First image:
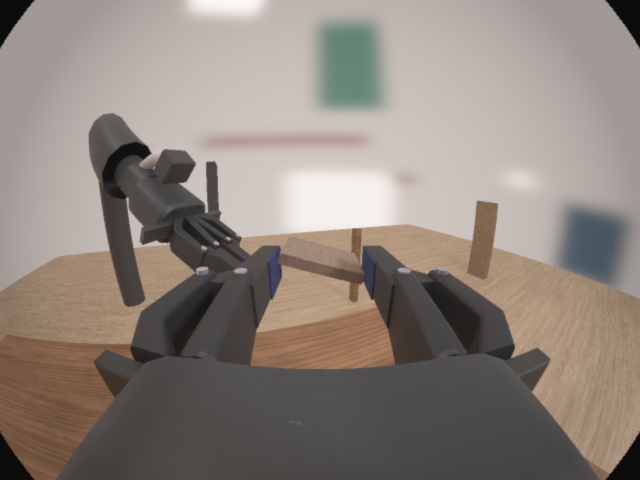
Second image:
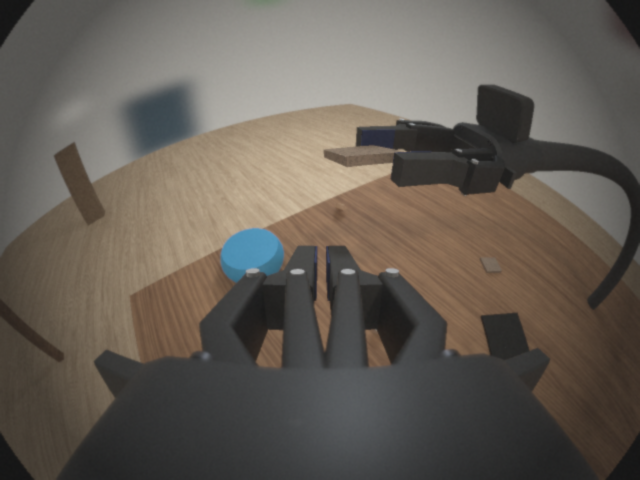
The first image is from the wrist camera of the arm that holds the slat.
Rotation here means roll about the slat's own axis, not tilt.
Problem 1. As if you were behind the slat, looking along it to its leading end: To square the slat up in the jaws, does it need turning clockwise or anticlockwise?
anticlockwise
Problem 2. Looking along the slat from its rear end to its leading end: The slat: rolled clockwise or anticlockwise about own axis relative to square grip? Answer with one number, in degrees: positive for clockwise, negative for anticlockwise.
15
